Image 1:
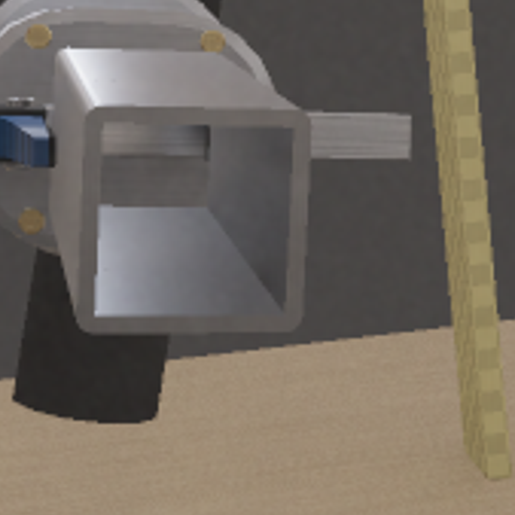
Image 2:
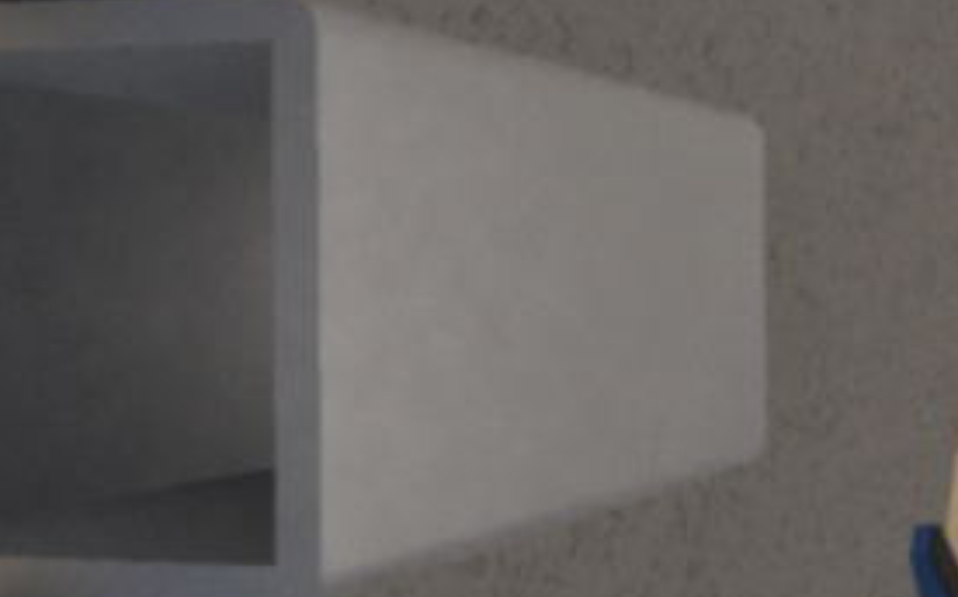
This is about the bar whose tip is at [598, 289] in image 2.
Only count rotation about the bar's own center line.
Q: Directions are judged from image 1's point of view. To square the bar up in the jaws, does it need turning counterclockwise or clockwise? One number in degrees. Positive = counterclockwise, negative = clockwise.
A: 0.0
